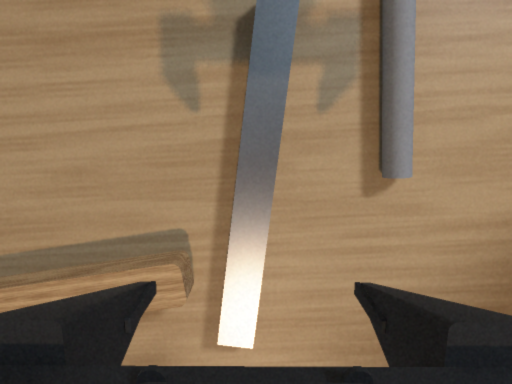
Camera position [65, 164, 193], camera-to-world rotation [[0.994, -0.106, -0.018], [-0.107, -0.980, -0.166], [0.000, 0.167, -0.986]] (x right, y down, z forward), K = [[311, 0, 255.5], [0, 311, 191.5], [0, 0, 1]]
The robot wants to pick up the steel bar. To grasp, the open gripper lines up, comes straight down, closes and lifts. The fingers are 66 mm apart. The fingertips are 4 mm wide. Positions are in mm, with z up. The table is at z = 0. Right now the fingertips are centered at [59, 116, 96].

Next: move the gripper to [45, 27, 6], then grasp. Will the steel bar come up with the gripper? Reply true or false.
false

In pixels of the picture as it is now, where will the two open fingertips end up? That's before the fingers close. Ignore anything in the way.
[200, 348] and [298, 349]

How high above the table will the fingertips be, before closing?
6 mm

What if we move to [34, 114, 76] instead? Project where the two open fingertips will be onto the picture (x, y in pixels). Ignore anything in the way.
[110, 272] and [274, 272]

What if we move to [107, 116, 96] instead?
[299, 272] and [497, 273]

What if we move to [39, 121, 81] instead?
[115, 259] and [288, 259]

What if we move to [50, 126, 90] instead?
[130, 253] and [319, 254]

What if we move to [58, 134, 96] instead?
[144, 234] and [348, 235]

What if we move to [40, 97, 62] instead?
[146, 293] and [291, 294]

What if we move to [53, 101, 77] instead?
[162, 299] and [325, 299]

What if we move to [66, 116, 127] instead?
[144, 345] and [424, 346]
